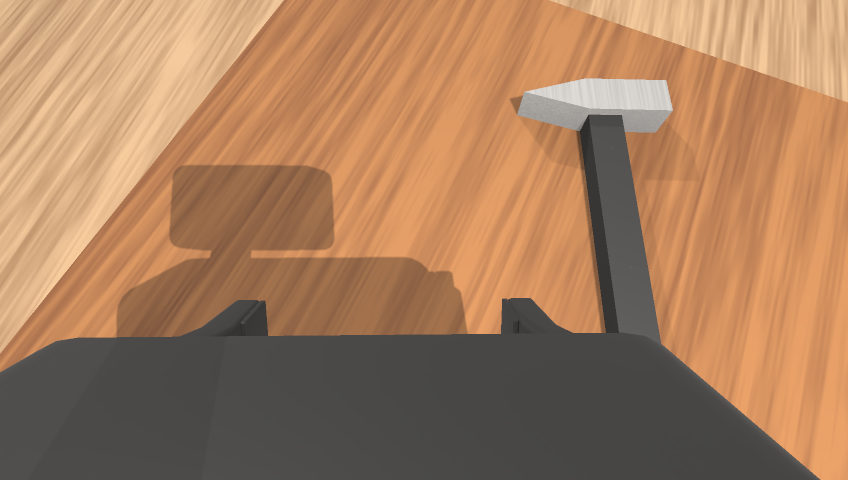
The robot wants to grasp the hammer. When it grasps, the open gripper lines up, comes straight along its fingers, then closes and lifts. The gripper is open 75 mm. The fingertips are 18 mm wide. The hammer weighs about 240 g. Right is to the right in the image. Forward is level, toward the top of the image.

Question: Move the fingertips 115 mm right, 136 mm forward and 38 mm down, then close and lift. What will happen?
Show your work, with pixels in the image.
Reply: Open fingertips: (552, 76) and (699, 76)
Their height above the table: 43 mm
Way in: clear.
Between the pads: nothing. They close 20 mm short of it.
Answer: The fingers miss it, and close on air.

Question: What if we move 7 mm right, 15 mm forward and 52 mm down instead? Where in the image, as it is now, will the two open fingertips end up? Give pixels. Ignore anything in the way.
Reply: (323, 318) and (495, 316)

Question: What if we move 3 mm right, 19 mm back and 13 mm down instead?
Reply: (281, 390) and (507, 388)

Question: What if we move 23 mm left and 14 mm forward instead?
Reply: (204, 283) and (430, 281)

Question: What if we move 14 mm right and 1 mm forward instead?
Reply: (311, 323) and (543, 321)

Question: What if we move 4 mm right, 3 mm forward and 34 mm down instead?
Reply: (304, 338) and (497, 336)

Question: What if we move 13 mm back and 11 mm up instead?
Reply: (250, 363) and (510, 360)

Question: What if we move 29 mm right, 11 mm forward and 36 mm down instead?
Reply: (369, 318) and (556, 317)

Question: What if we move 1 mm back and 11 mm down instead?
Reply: (277, 336) and (495, 334)
